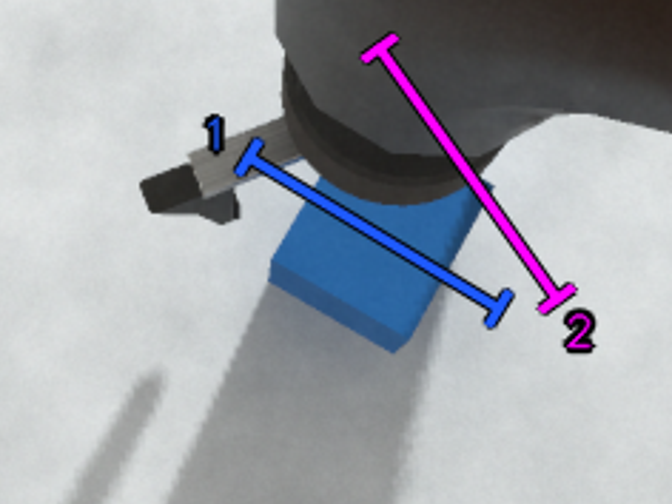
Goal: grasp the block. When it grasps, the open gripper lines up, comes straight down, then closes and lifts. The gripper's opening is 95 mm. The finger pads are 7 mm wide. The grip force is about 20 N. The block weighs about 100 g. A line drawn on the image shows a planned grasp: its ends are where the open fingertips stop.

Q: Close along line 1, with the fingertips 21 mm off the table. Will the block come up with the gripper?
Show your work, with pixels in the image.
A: Open fingertips: (248, 157) and (498, 308)
Way in: clear.
The fingers overlap it by 20 mm from their tips.
Width at the pads: 48 mm
Once gripped, the pads press on it head-on.
Weight: about 100 g
Center of mass: (376, 235), 1 mm horizontally from the middle of where it's gripped
The pads can hold that.
Answer: Yes
